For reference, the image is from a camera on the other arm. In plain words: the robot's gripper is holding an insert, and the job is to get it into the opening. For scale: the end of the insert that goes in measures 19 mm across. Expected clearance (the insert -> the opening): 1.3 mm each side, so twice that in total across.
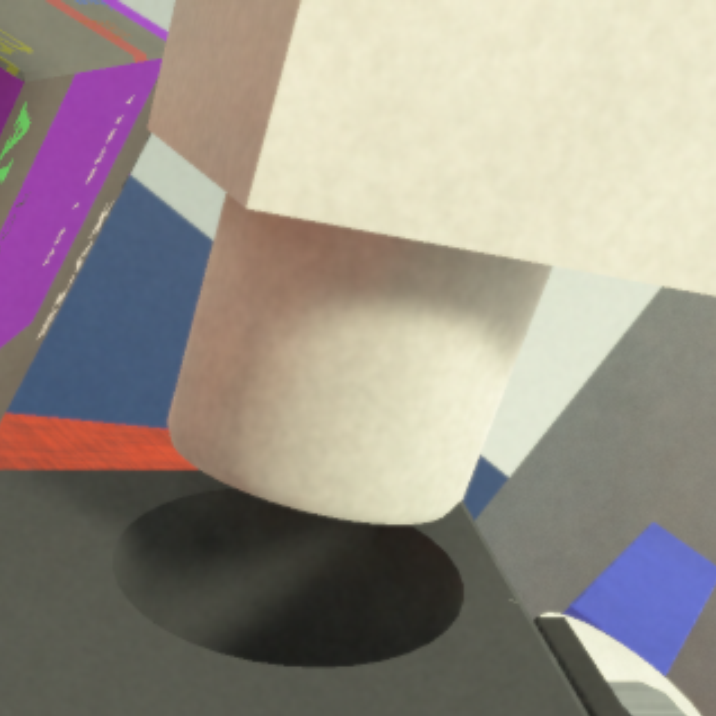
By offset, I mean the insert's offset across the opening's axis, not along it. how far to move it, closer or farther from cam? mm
closer, 6 mm

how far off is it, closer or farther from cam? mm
farther, 6 mm

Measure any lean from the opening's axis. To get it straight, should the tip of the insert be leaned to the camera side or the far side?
Lean it 10° to the far side.

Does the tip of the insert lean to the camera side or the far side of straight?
It leans to the camera side, by 10°.

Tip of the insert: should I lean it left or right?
Right.

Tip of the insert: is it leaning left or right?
Left.

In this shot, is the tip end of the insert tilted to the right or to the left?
It's tilted to the left.
